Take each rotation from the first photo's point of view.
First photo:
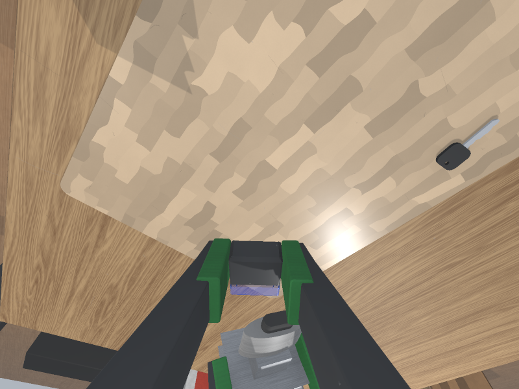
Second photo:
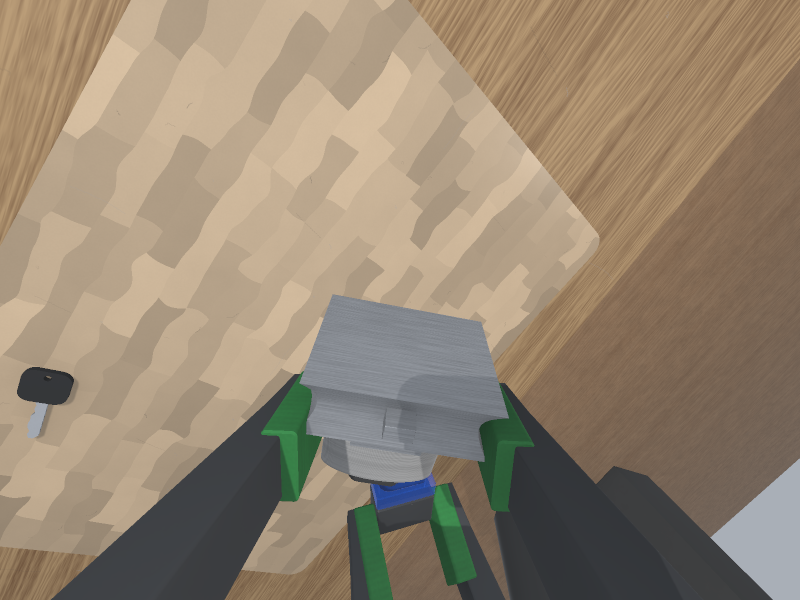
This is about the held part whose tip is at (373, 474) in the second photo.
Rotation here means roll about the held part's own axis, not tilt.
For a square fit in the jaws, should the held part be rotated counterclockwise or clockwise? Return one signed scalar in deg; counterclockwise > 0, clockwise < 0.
0.0
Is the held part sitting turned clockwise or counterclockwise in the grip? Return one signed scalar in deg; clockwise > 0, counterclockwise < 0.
0.0
